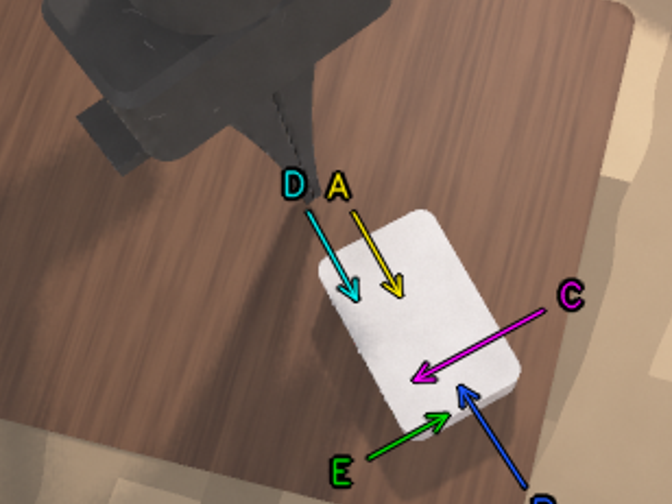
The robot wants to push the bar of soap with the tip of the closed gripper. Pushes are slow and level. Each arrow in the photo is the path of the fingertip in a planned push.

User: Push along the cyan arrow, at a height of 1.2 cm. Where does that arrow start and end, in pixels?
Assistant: From (308, 211) to (356, 298)

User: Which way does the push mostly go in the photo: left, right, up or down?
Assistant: down

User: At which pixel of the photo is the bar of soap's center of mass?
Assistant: (419, 326)

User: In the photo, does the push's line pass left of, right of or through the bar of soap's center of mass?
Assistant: Left of it

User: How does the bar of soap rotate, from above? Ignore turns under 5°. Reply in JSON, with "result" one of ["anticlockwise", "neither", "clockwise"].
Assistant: {"result": "anticlockwise"}
